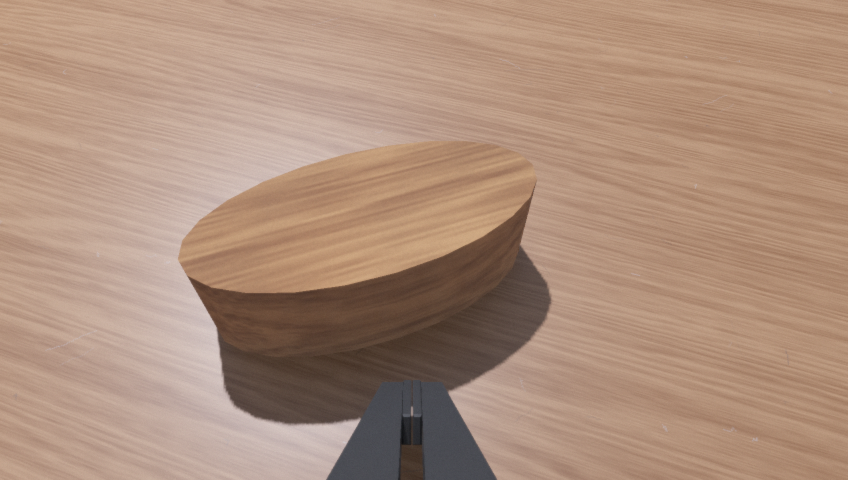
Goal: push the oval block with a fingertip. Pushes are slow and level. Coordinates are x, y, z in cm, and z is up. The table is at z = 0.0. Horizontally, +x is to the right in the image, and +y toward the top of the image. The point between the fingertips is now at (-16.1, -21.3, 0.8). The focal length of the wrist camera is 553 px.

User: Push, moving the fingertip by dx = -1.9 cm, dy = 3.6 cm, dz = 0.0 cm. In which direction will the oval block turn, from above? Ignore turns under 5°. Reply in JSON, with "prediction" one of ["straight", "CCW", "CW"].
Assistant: {"prediction": "CW"}
